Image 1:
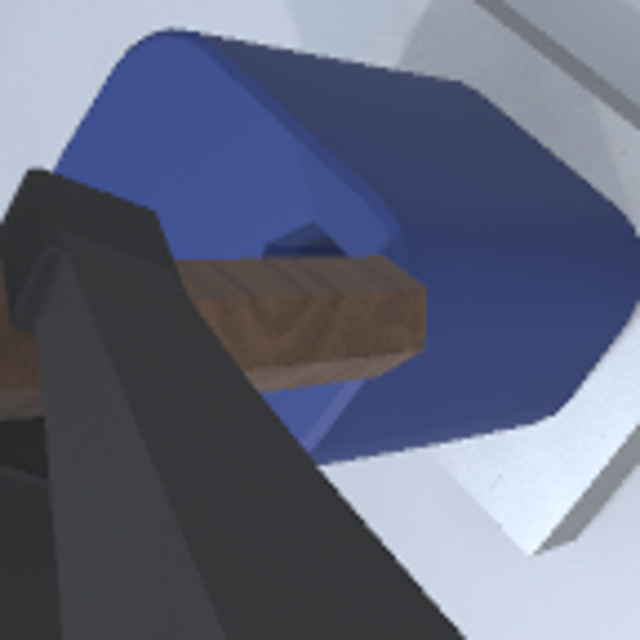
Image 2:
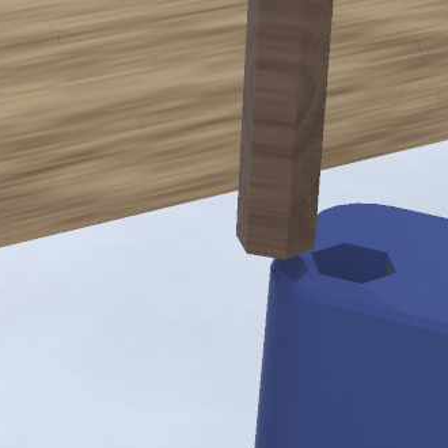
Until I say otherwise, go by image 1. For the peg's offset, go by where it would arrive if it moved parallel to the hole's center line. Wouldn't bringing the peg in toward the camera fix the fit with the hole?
No
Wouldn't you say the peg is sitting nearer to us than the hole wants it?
Yes
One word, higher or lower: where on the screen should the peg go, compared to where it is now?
higher
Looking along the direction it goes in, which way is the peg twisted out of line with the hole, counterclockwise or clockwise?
It's twisted 7° counterclockwise out of line.
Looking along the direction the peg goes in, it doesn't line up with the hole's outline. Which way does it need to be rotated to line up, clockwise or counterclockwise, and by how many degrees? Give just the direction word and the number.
clockwise 7
